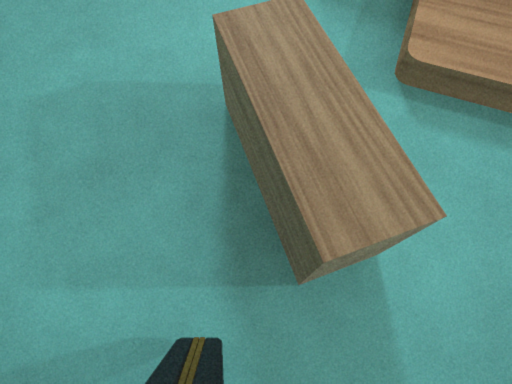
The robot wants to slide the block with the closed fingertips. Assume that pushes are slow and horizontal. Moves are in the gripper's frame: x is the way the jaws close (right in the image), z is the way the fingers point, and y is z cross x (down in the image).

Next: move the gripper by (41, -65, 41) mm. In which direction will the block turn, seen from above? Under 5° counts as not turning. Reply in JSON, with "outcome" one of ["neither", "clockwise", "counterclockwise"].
{"outcome": "counterclockwise"}
